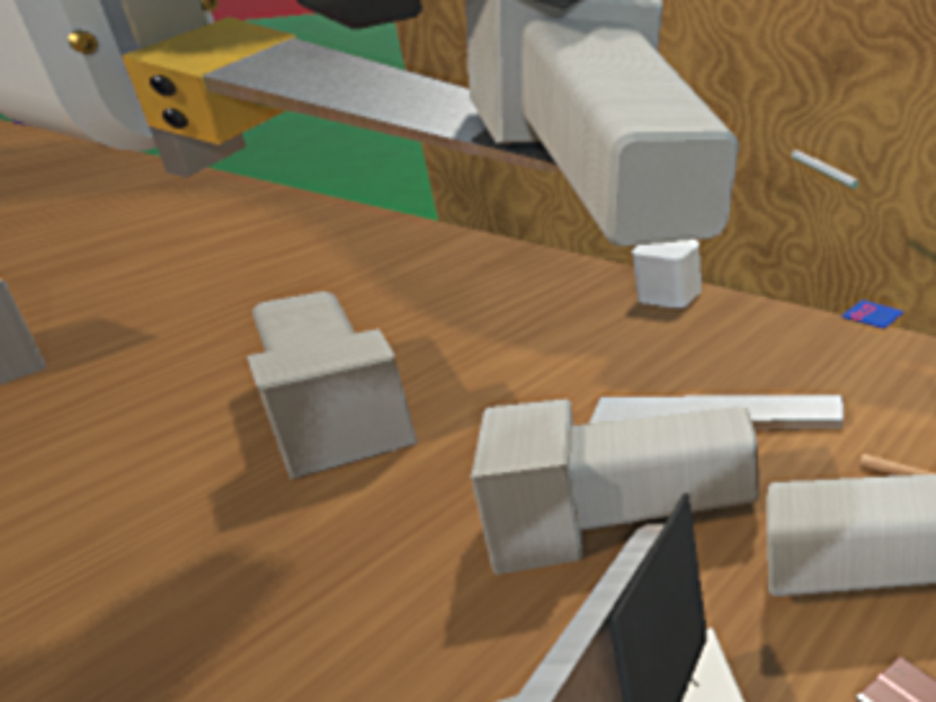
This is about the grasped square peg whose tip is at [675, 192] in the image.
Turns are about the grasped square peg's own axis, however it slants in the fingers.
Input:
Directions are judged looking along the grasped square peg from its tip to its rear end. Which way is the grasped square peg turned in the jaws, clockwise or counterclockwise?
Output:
Clockwise
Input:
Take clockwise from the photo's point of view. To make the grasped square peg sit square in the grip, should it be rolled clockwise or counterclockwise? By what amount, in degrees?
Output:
Counterclockwise, 4°
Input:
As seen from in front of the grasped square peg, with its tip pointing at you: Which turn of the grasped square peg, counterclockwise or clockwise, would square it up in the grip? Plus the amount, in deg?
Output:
Counterclockwise, 4°
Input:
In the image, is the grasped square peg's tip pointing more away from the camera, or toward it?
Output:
Toward
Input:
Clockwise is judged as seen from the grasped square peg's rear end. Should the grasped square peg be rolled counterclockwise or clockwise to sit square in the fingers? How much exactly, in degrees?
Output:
Clockwise, 4°
